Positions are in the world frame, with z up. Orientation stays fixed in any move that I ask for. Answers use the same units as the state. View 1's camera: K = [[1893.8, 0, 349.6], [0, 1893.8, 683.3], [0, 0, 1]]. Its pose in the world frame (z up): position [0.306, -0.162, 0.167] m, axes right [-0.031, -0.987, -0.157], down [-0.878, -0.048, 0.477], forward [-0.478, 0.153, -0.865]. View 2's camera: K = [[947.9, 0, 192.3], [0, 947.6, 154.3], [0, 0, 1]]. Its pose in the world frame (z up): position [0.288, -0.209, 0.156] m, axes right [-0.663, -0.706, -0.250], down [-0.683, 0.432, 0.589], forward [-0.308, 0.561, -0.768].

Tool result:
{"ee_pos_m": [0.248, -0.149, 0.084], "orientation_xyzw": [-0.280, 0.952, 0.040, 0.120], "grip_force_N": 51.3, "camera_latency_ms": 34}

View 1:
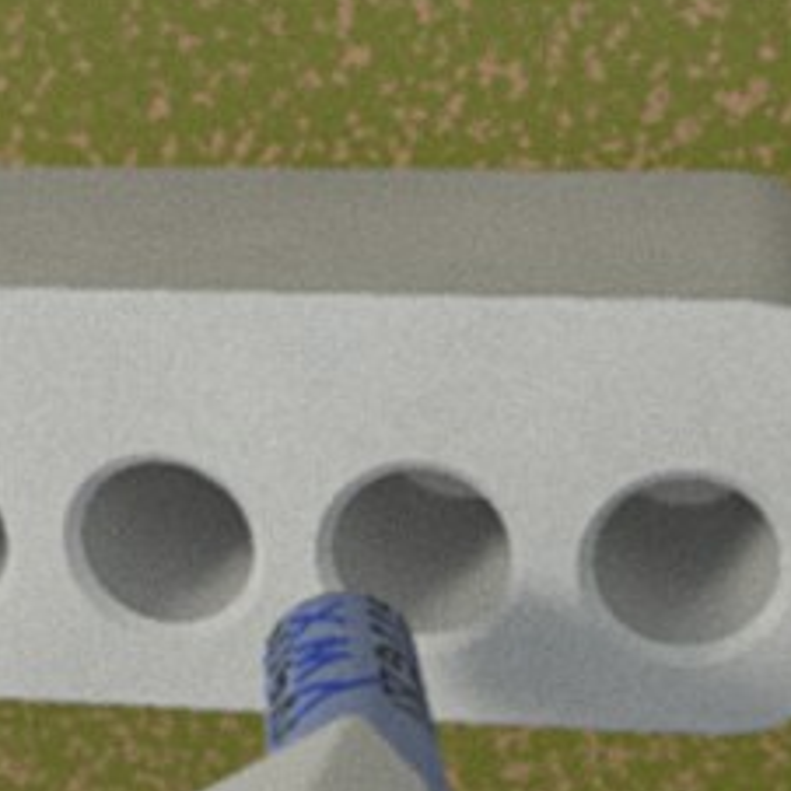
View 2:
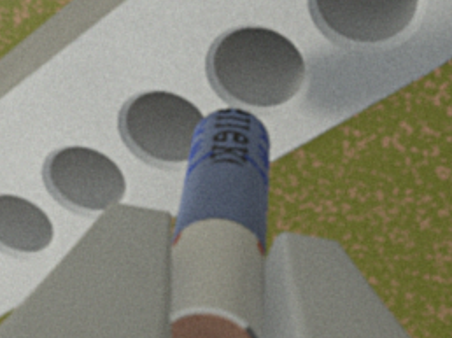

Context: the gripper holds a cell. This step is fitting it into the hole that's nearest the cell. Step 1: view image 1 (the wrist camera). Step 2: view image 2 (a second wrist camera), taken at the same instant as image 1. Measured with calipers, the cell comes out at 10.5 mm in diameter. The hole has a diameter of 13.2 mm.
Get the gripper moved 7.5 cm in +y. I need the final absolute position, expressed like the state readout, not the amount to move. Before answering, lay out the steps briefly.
Now at [0.248, -0.149, 0.084]
Move by [0.000, 0.075, 0.000]
x: 0.248 + 0.000 = 0.248
y: -0.149 + 0.075 = -0.074
z: 0.084 + 0.000 = 0.084
So: [0.248, -0.074, 0.084]
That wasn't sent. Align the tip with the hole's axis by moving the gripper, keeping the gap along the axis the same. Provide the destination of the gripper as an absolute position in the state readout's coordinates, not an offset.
[0.251, -0.153, 0.084]
